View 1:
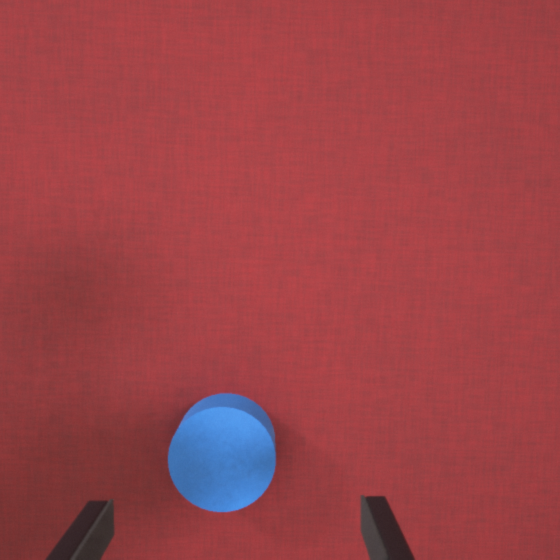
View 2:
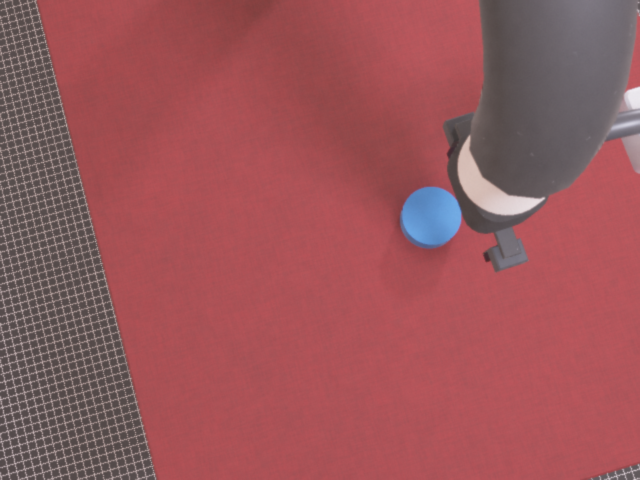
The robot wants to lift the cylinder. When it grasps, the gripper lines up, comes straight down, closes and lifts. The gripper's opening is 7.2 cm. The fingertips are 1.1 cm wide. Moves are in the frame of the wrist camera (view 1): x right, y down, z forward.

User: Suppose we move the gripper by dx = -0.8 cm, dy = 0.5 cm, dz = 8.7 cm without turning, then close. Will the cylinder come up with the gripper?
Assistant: Yes.
